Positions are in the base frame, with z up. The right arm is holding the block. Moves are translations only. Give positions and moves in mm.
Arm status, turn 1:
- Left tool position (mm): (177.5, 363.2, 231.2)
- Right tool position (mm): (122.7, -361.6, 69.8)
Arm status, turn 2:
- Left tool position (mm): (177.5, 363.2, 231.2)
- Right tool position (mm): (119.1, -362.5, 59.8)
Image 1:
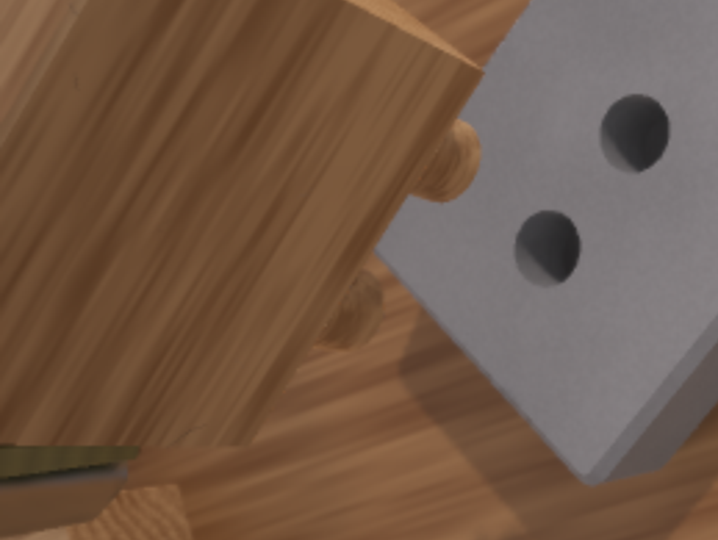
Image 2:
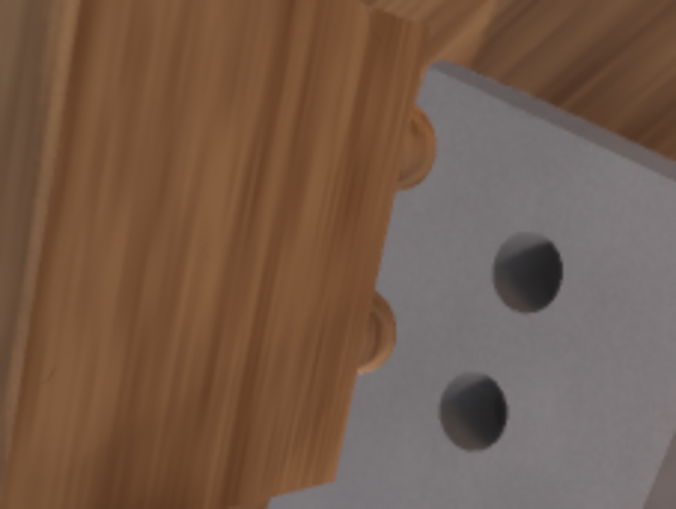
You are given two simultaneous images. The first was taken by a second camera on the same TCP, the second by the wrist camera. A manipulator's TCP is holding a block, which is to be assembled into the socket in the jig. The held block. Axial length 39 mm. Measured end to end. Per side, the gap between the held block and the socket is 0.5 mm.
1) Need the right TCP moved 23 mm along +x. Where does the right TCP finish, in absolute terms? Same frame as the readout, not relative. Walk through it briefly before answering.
Now at (119.1, -362.5, 59.8)
Move by (23.0, 0.0, 0.0)
x: 119.1 + 23.0 = 142.1
y: -362.5 + 0.0 = -362.5
z: 59.8 + 0.0 = 59.8
Answer: (142.1, -362.5, 59.8)

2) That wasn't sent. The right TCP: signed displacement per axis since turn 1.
(-3.6, -0.9, -10.0)

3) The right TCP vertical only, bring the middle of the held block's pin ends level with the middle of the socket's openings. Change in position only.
(0.0, 0.0, -22.5)
